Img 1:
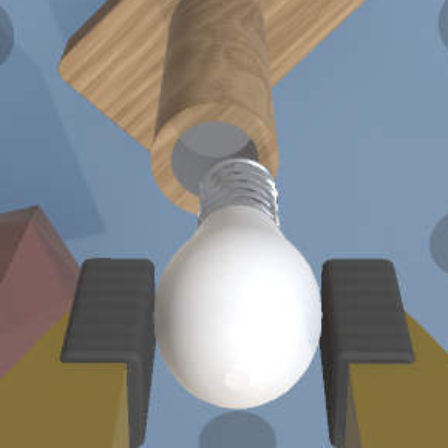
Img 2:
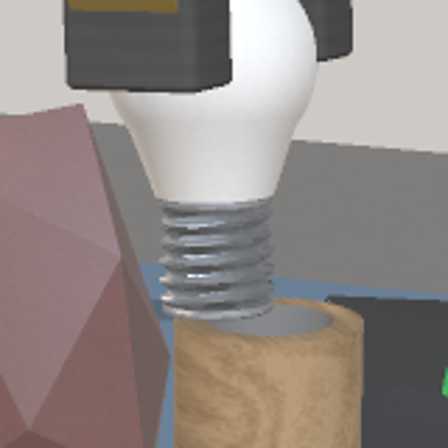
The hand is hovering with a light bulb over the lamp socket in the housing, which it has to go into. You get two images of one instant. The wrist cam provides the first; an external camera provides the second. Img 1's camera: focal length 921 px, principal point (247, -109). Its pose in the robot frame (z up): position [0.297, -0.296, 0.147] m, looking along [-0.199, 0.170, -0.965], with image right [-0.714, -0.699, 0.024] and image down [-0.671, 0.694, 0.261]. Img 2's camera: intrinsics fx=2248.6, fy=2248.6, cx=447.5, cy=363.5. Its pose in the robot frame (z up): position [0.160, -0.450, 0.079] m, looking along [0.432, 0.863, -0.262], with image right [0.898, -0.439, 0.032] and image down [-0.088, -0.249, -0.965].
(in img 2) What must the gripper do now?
Swing the light bulb's rear end 2° to the right and 2° nearer to the camera, pivoting on its leading end. Move the light bulb 5.2 mm to the right and 1.6 mm further from the camera. Then push it straight in.
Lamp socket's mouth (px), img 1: (214, 160)
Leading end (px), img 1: (238, 189)
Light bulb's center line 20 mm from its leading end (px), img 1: (238, 282)
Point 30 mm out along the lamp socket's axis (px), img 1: (212, 295)
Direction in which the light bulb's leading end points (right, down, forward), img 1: [-0.01, -0.31, 0.95]
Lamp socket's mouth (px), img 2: (269, 319)
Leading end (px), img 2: (218, 309)
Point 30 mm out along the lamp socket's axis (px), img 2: (272, 28)
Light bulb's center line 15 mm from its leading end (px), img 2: (214, 164)
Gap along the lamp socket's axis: 1.4 mm
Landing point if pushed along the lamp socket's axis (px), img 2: (218, 322)
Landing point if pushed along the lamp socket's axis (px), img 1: (238, 184)
